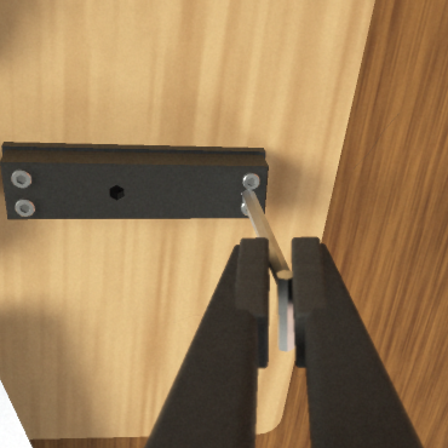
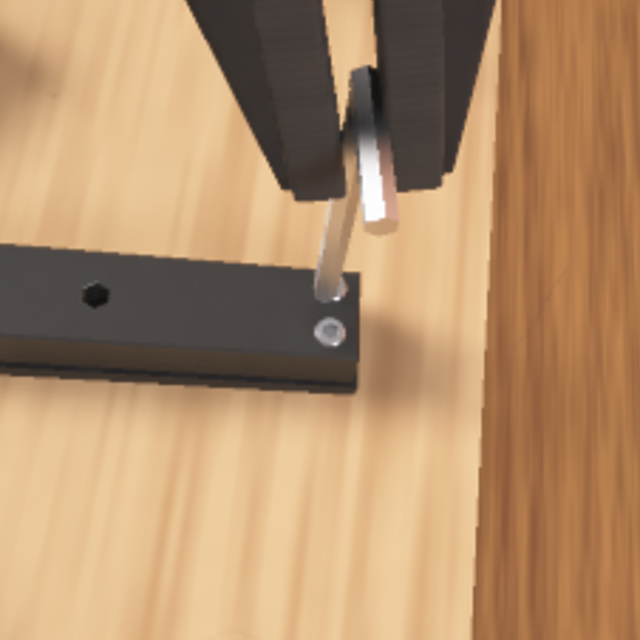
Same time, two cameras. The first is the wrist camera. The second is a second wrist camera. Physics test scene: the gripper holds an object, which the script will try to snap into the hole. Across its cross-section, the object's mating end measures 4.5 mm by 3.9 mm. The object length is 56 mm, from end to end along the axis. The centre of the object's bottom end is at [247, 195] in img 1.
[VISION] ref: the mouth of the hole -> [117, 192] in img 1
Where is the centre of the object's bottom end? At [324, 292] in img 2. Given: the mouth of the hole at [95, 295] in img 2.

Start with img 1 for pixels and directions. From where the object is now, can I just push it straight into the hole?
No. Twist the object 6° clockwise, as seen from its back end. Shift the object 38.4 mm to the left and 6.4 mm toward the viewer. Then slide it straight in.
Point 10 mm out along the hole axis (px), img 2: [87, 267]
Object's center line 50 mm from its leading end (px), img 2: [362, 111]
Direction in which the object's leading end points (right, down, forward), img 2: [-0.19, 0.33, 0.92]
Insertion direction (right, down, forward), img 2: [-0.19, 0.33, 0.92]
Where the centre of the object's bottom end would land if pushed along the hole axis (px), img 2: [322, 304]
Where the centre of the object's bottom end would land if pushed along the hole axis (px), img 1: [245, 189]
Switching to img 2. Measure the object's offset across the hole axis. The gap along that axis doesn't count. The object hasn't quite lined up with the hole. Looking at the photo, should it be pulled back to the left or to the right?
It should be pulled back to the left.
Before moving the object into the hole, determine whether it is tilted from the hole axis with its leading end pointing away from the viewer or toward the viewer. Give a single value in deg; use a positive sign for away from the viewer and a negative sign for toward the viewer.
0
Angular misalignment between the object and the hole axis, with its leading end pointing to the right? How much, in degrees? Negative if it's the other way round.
0
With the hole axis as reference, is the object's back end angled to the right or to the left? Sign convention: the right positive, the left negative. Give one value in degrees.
0
